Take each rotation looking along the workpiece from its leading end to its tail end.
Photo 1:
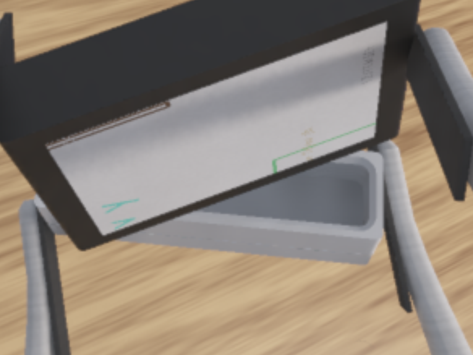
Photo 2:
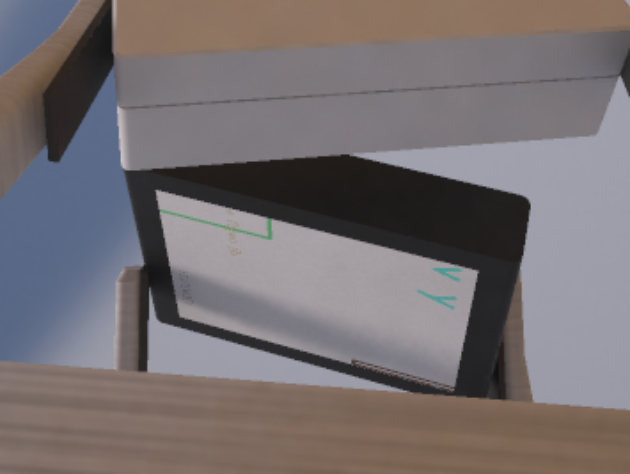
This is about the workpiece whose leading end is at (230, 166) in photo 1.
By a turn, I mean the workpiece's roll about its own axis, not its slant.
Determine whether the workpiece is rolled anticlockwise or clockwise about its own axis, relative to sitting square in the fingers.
clockwise

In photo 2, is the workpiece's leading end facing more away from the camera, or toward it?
toward
